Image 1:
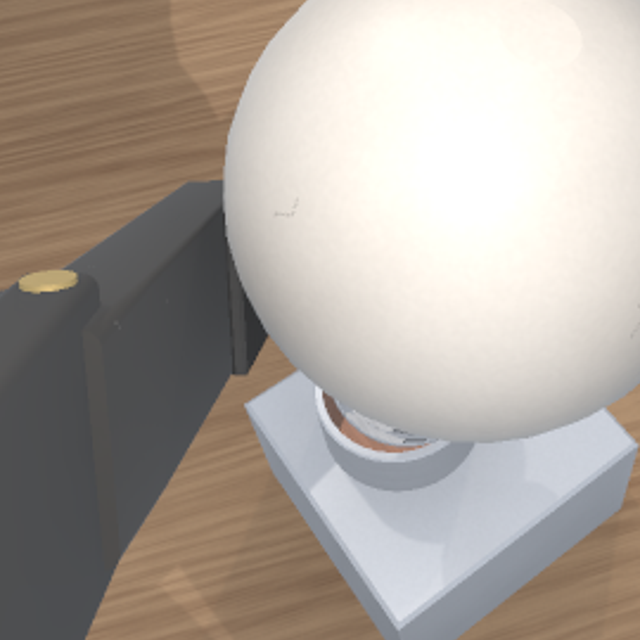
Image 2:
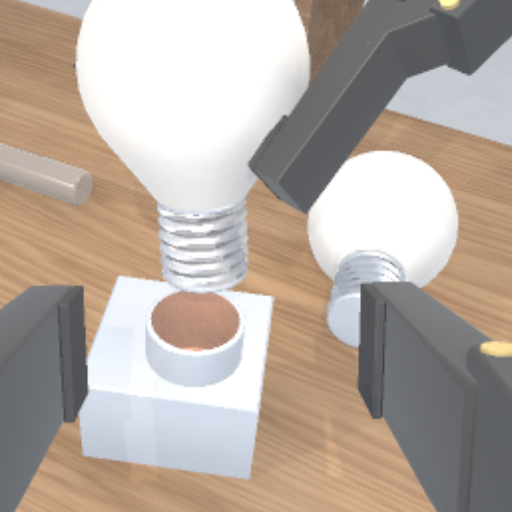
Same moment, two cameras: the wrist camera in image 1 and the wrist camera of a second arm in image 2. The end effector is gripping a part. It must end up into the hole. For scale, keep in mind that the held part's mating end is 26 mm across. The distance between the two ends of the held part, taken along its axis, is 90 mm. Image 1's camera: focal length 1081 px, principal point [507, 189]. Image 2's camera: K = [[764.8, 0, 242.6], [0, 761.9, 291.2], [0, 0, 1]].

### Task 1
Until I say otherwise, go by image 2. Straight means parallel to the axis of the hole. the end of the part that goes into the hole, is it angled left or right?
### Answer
right
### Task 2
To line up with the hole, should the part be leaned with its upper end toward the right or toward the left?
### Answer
Its upper end should be leaned toward the right.
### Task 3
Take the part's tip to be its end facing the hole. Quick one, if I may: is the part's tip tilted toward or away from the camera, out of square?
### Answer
Toward
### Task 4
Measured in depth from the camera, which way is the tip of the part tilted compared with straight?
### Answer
Toward the camera
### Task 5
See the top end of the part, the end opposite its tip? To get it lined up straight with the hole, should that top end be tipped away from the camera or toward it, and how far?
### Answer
Toward the camera, 12 degrees.
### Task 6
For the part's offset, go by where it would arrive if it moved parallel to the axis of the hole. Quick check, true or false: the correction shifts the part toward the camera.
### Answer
True
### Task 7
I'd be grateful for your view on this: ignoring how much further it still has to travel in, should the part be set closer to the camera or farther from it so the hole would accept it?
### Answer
closer
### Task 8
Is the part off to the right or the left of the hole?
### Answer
It's off to the right.
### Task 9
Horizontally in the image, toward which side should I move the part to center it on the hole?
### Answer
The left.
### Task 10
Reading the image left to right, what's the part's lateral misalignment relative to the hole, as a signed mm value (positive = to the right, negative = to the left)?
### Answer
+2.2 mm
